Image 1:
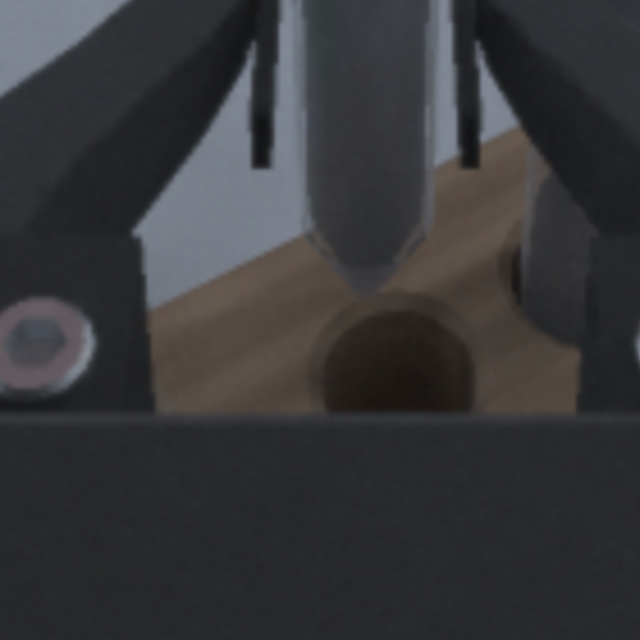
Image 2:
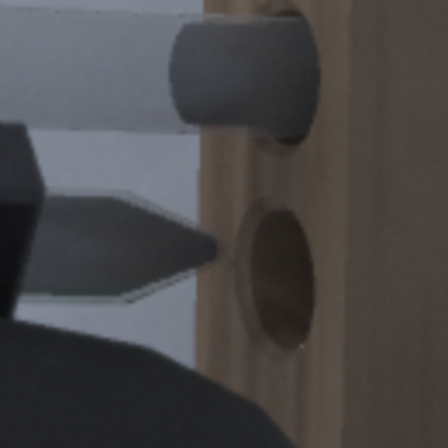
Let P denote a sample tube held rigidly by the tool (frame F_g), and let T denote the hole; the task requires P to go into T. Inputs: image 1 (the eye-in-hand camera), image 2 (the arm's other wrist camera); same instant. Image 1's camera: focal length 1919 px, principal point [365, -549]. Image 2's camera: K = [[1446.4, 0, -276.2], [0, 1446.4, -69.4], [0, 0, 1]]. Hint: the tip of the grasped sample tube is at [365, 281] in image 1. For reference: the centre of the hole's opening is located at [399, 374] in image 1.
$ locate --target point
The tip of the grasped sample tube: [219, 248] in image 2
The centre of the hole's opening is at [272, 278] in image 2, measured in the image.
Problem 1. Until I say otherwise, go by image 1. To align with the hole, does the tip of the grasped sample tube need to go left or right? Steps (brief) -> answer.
Tip at [365, 281], hole at [399, 374]
Gap along the axis ≈ 1.5 mm
Pushed straight in, it lands at [365, 291]
Its miss has a component of 34.3 px left
Scale that way ≈ 10.92 px/mm
Offset = 34.3 / 10.92 = 3.1 mm
Answer: Right

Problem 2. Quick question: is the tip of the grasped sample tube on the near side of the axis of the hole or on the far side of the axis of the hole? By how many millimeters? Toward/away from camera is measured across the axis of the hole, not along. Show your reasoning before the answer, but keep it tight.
Image 1: tip at [365, 281], hole at [399, 374]
Image 2: tip at [219, 248], hole at [272, 278]
Let g be the gap along the axis, d the offset away from image 1's camera, and s the offset to the right in image 1
s ≈ -3.1 mm
In image 1 it looks 7.6 mm out along the axis: 0.53 g + 0.85 d + 0.01 s = 7.6
In image 2 it looks 5.1 mm out along the axis: 0.88 g + 0.35 d - 0.31 s = 5.1
Solving: g = 1.5 mm, d = 8.0 mm
Answer: 8.0 mm to the far side
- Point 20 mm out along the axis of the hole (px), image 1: [401, 235]
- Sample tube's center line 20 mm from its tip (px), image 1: [365, 142]
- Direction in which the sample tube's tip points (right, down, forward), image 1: [0.00, 0.84, 0.54]
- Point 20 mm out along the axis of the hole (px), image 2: [84, 274]
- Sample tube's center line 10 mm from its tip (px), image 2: [131, 246]
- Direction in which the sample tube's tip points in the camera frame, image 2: [0.99, 0.05, 0.13]
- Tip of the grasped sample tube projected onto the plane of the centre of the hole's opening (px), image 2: [232, 248]
